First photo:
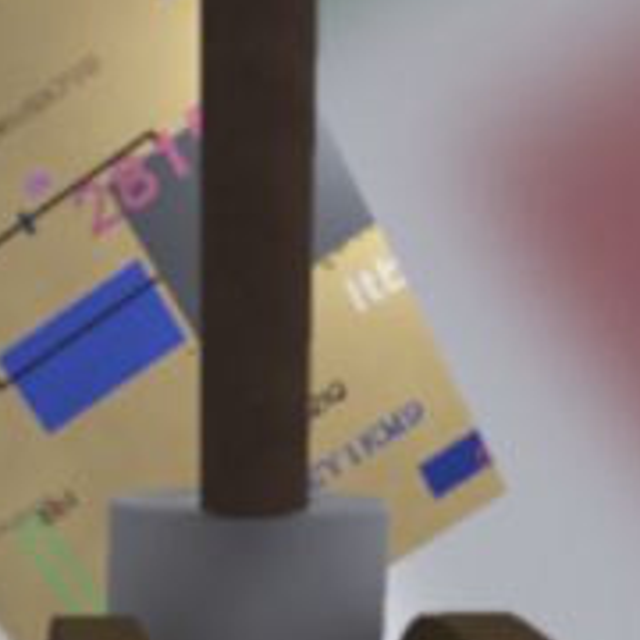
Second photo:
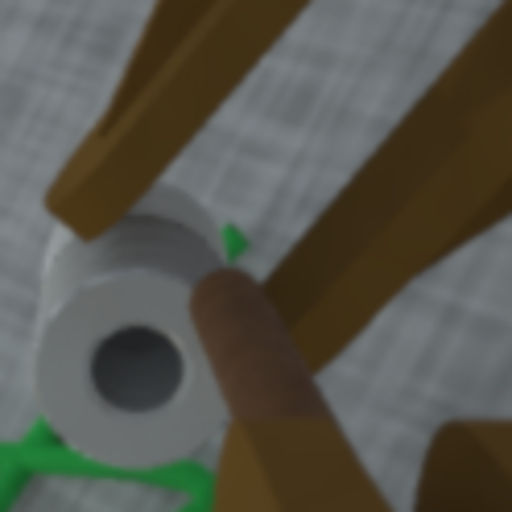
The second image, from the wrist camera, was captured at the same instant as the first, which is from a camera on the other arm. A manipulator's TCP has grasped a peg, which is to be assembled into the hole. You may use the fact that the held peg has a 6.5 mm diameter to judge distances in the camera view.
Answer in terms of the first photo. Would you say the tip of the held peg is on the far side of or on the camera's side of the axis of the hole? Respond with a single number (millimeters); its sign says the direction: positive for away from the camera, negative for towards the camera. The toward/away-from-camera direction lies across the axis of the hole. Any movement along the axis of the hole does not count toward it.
-9.7
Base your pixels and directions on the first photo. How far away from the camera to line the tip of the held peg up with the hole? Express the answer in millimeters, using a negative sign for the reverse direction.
9.7
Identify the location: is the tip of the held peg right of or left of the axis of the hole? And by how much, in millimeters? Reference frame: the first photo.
0.4 mm right
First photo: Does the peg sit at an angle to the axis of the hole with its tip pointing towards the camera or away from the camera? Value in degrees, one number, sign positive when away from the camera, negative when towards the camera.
5
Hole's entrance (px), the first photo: (247, 499)
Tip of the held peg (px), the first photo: (253, 506)
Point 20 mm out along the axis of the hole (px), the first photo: (256, 187)
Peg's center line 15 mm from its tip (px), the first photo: (256, 252)
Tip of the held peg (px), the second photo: (227, 305)
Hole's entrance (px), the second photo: (137, 372)
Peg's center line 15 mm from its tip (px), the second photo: (252, 358)
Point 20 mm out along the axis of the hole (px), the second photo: (138, 461)
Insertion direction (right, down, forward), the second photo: [0.11, -0.38, 0.92]
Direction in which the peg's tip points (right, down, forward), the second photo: [0.03, -0.35, 0.94]
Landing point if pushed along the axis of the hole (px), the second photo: (227, 303)
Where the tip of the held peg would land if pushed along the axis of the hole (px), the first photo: (253, 514)
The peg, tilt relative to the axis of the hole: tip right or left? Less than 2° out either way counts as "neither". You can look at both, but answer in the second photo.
Left
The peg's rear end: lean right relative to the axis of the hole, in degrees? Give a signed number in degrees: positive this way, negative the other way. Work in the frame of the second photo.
5
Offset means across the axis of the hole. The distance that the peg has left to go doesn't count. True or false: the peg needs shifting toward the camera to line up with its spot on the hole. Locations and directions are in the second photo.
False
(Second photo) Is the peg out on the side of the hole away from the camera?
No
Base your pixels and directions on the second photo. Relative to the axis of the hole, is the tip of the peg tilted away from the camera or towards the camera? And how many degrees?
2° away
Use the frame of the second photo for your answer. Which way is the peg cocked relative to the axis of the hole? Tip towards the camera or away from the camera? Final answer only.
Away
